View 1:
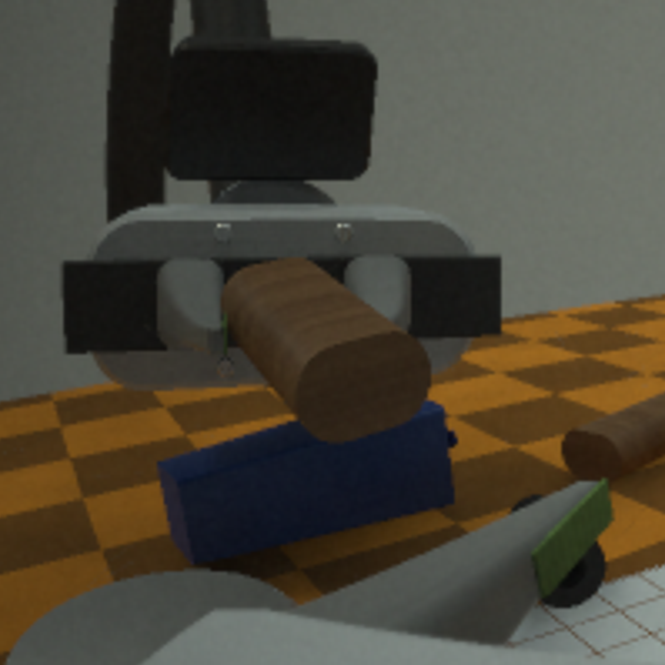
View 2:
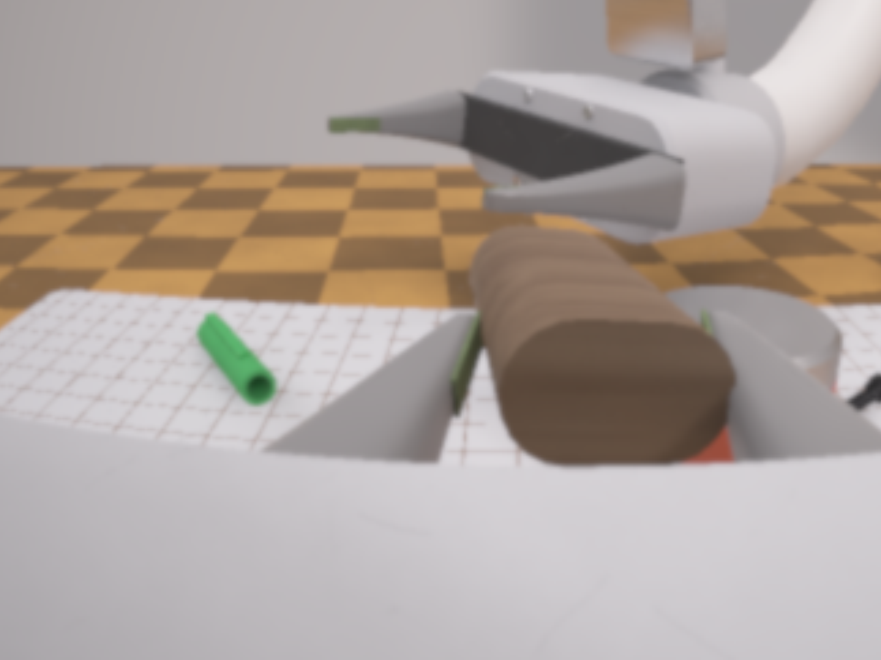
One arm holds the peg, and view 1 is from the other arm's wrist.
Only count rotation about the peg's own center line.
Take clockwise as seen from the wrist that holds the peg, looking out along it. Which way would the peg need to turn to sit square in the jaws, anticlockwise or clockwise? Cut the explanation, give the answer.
Anticlockwise
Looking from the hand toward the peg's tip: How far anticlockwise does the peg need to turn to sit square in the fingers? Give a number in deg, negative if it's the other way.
7.2
